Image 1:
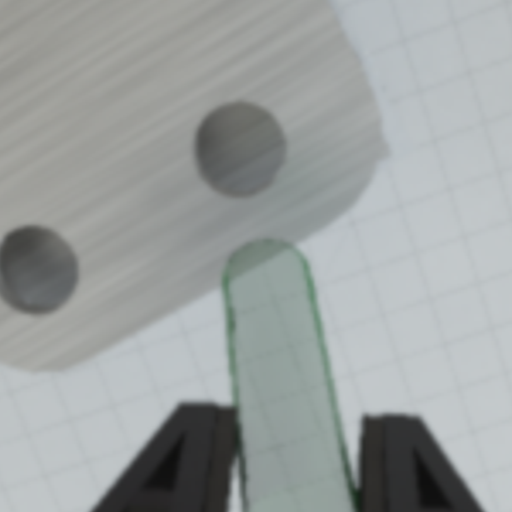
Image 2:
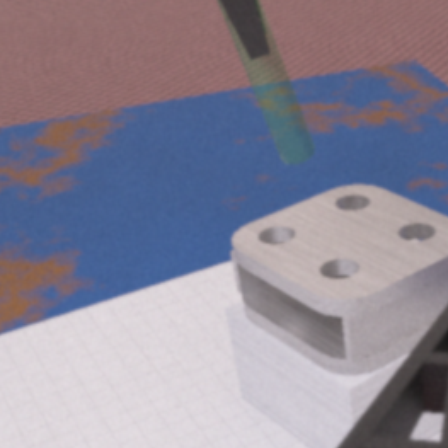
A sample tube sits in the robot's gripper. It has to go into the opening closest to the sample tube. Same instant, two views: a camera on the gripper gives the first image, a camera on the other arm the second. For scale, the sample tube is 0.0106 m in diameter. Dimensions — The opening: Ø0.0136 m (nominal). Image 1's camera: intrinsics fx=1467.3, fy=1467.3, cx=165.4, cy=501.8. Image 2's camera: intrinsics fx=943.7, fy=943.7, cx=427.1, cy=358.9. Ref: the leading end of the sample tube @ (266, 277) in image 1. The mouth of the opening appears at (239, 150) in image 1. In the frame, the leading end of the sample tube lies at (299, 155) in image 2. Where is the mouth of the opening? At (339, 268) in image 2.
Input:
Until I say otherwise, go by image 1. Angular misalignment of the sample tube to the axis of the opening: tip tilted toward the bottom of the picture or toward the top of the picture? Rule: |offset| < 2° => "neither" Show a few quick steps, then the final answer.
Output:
Tip at (266, 277)
30 mm back along its center line: (285, 407)
If it were straight, that would be at (257, 341)
The difference has a component of 67.0 px toward the bottom of the picture
At about 9.73 px/mm, that's 67.0 / 9.73 = 6.9 mm
Its rear end leans asin(6.9 / 30) = 13° that way, so its tip points toward the top of the picture
=> Up

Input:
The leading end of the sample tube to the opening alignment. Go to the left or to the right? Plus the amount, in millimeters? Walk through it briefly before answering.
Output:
Tip at (266, 277), opening at (239, 150)
Gap along the axis ≈ 43.4 mm
Pushed straight in, it lands at (275, 214)
Its miss has a component of 37.6 px to the right
Scale that way ≈ 6.96 px/mm
Offset = 37.6 / 6.96 = 5.4 mm
=> Left, 5.4 mm

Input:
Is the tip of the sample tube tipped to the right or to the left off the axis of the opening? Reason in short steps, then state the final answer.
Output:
Tip at (266, 277)
30 mm back along its center line: (285, 407)
If it were straight, that would be at (257, 341)
The difference has a component of 29.2 px to the right
At about 10.09 px/mm, that's 29.2 / 10.09 = 2.9 mm
Its rear end leans asin(2.9 / 30) = 6° that way, so its tip points to the left
=> Left

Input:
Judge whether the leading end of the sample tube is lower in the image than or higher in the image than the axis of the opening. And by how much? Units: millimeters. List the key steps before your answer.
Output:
Tip at (266, 277), opening at (239, 150)
Gap along the axis ≈ 43.4 mm
Pushed straight in, it lands at (275, 214)
Its miss has a component of 64.3 px toward the bottom of the picture
Scale that way ≈ 7.04 px/mm
Offset = 64.3 / 7.04 = 9.1 mm
=> Lower, 9.1 mm
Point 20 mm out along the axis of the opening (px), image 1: (232, 169)
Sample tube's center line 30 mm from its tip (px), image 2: (263, 64)
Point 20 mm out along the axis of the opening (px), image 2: (333, 214)
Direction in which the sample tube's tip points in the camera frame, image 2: [0.24, 0.70, 0.67]
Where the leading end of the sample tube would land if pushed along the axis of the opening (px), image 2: (314, 280)
